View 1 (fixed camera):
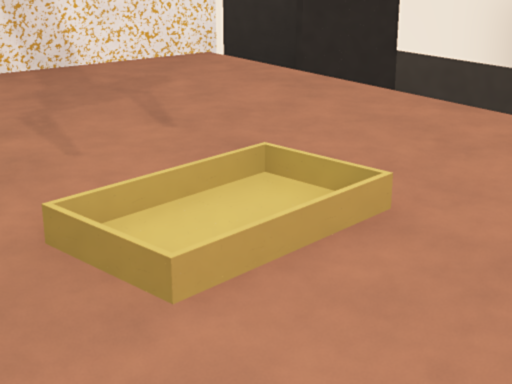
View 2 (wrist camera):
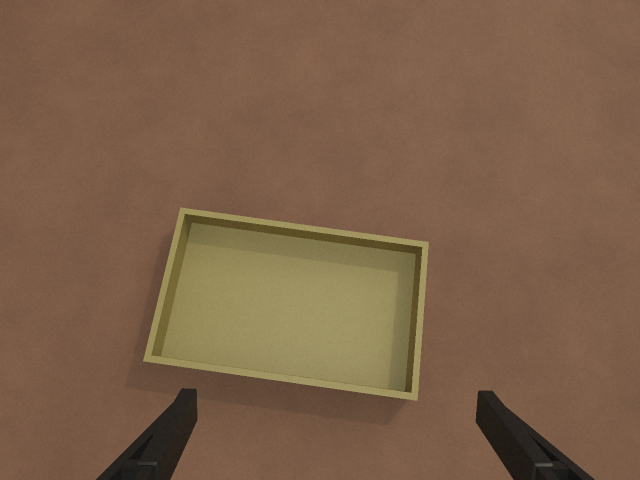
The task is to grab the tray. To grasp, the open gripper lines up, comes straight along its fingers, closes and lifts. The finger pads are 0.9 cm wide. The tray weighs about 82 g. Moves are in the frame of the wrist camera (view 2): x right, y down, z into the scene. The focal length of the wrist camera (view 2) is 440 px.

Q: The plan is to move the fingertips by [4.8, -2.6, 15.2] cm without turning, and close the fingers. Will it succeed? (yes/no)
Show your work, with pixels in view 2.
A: Open fingertips: [332, 280] and [467, 282]
Their height above the table: 1.4 cm
Way in: clear.
The fingers overlap it by 1.0 cm from their tips.
Width at the pads: 0.5 cm
Once gripped, the pads press on it head-on.
Weight: about 82 g
Center of mass: [293, 302]
The pads can hold that.
Answer: yes
